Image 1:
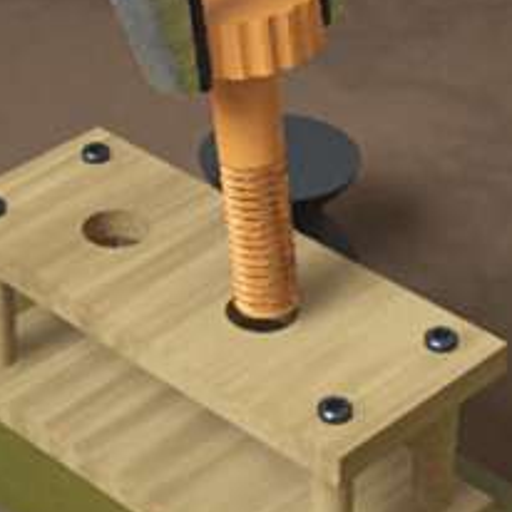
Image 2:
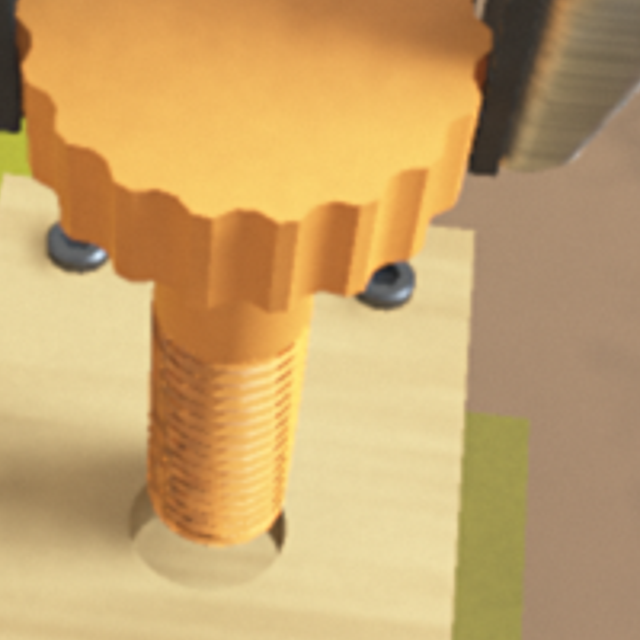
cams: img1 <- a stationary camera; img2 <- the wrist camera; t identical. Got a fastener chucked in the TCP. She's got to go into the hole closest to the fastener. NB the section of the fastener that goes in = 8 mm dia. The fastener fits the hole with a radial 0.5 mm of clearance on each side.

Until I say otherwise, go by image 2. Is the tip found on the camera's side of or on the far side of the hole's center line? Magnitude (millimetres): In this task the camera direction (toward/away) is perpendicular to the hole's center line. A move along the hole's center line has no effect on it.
Far side, 1 mm
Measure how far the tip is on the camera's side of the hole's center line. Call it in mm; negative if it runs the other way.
-1
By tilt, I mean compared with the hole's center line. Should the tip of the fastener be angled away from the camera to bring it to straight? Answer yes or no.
no
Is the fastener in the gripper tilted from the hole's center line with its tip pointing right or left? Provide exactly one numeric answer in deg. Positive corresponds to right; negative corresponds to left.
0
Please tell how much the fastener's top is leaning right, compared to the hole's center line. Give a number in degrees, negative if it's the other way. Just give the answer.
0
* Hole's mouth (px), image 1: [261, 310]
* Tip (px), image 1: [268, 302]
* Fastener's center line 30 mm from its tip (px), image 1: [243, 75]
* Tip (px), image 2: [216, 486]
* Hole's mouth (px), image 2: [207, 524]
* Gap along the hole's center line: 2 mm
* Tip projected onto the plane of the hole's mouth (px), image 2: [214, 507]
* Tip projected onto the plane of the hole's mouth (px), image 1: [268, 316]
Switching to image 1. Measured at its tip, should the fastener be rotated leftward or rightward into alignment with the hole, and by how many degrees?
Leftward, 6°
